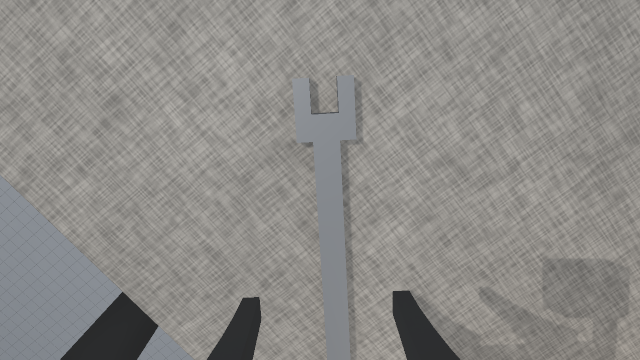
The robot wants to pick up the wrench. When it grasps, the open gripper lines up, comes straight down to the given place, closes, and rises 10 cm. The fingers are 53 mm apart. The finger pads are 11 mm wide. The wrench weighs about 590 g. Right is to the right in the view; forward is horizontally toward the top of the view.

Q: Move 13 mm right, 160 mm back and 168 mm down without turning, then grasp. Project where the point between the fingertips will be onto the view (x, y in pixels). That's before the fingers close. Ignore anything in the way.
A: (335, 359)

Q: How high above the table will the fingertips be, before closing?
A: 8 mm

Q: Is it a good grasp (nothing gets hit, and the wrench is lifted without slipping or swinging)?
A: No
